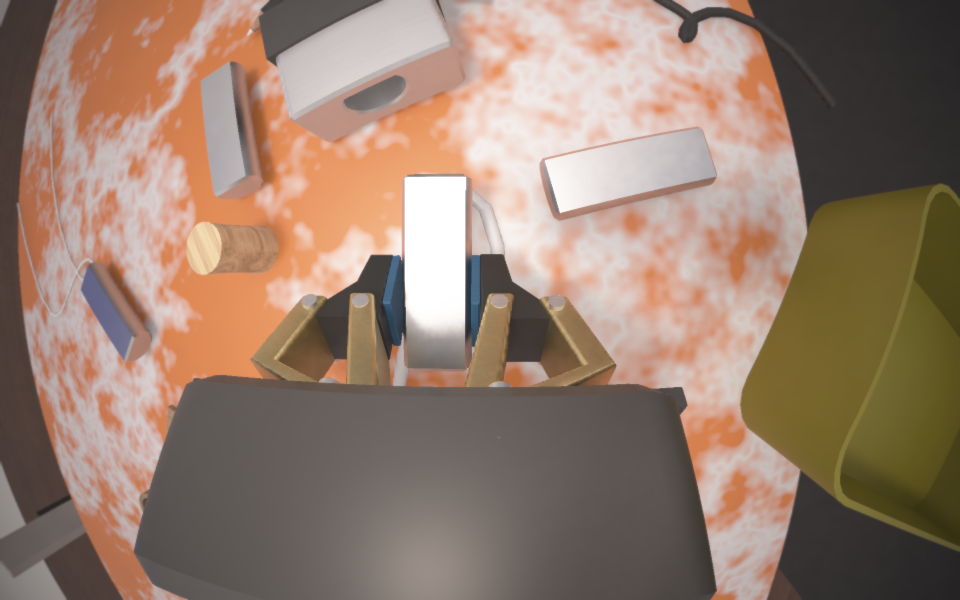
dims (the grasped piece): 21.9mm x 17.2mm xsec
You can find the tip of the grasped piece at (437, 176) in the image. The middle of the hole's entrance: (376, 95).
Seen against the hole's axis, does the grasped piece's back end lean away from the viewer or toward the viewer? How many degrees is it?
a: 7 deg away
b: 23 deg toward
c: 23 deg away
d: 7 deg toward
a

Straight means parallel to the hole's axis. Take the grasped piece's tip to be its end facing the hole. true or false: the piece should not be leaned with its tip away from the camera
false

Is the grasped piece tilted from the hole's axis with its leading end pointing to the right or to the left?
right

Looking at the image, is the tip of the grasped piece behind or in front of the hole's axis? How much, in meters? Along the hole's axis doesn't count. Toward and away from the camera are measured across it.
in front, 0.0042 m

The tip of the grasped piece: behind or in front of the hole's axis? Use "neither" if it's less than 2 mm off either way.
in front

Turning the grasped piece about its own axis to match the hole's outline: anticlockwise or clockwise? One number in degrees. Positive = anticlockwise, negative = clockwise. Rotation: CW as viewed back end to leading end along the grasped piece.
5

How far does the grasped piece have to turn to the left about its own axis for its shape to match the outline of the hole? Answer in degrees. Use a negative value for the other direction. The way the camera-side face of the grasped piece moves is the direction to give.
5
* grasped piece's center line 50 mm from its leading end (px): (437, 335)
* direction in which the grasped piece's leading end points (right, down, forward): [0.00, -0.99, -0.14]
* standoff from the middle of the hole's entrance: 0.0370 m
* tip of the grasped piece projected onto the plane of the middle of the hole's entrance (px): (400, 80)
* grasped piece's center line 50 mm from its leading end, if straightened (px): (493, 327)
